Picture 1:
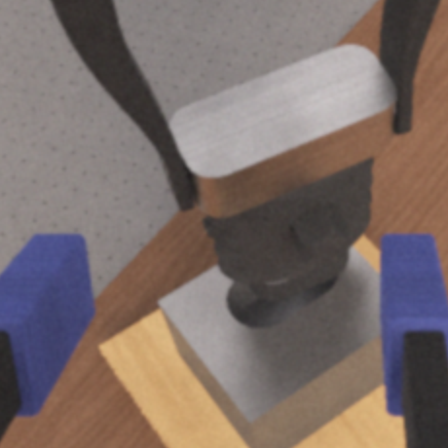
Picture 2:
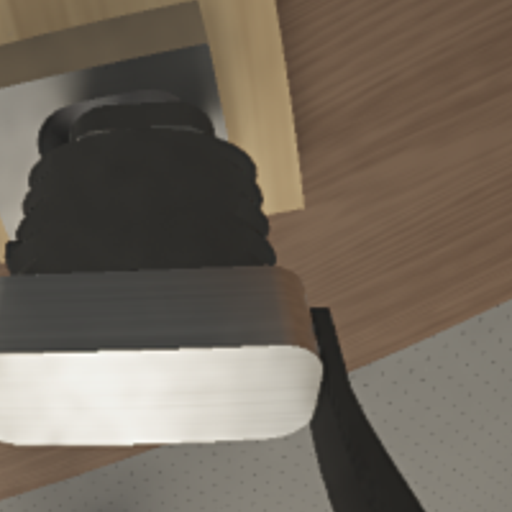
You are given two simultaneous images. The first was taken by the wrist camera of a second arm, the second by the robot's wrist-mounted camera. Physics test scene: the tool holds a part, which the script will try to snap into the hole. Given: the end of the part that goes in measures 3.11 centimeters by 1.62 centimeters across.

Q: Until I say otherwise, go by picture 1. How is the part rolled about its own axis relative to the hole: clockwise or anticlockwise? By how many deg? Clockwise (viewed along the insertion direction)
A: 10° clockwise
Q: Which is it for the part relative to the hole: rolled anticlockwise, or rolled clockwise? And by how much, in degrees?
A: 10° clockwise
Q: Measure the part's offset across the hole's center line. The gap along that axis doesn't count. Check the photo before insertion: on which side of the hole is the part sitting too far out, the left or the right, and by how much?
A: The right, 5.1 mm
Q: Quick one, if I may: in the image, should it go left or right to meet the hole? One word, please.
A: left
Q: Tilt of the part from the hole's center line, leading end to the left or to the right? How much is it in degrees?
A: 1° left
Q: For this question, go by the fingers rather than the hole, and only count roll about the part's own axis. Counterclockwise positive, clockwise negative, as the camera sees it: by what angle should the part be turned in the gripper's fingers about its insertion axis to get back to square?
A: -4°
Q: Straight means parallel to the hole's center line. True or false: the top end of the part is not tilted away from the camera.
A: True
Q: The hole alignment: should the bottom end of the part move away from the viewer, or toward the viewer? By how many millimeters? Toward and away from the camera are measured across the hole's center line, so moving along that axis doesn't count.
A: 3.5 mm toward
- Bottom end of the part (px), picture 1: (298, 267)
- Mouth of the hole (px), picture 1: (283, 283)
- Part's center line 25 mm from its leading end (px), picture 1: (294, 220)
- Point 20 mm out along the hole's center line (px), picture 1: (276, 243)
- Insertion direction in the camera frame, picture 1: [0.03, 0.53, 0.84]
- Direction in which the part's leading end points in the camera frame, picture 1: [-0.01, 0.48, 0.88]
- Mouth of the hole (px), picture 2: (115, 138)
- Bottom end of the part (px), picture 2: (142, 134)
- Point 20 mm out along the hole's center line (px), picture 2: (111, 185)
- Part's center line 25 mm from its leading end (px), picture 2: (142, 204)
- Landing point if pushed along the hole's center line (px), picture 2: (142, 130)
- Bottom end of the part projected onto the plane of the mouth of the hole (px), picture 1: (299, 271)
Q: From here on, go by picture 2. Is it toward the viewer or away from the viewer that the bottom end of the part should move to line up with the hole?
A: Away
